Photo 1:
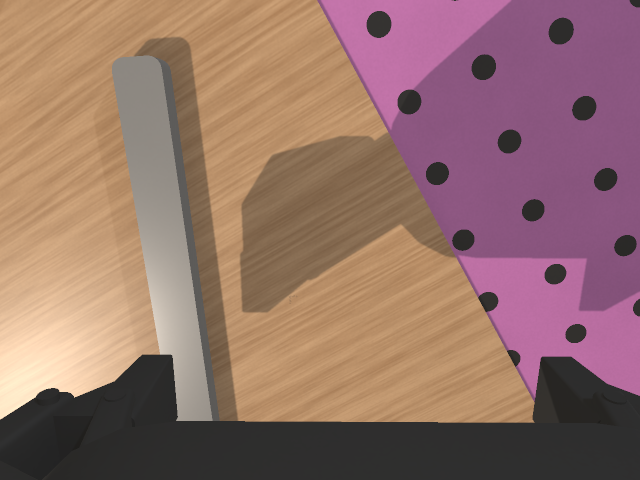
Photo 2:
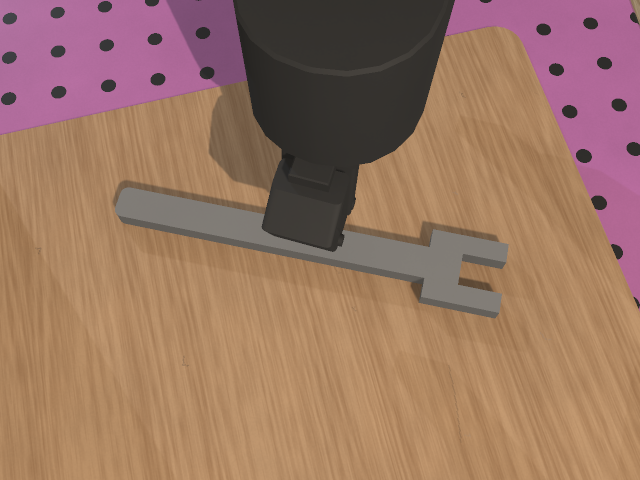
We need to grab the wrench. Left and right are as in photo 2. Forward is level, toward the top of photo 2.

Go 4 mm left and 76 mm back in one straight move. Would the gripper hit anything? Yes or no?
No
